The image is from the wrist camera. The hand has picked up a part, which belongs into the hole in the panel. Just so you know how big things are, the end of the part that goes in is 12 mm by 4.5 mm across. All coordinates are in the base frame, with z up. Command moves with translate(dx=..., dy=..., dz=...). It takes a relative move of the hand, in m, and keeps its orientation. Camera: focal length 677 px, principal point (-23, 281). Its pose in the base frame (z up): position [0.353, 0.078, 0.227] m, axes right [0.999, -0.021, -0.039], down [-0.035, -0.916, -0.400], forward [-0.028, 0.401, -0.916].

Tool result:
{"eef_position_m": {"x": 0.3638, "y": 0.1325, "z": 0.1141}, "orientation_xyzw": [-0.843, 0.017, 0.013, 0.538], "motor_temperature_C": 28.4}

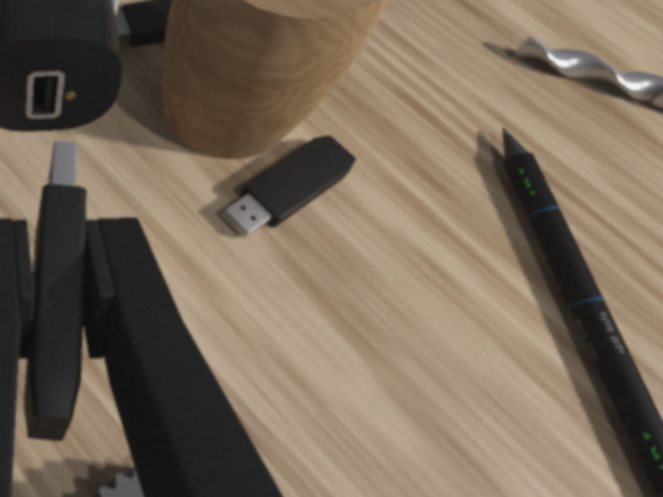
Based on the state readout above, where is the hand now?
{"x": 0.3638, "y": 0.1325, "z": 0.1141}

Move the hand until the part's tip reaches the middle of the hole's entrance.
translate(dx=-0.0022, dy=0.0179, dz=-0.0024)

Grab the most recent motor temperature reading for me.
28.4 C
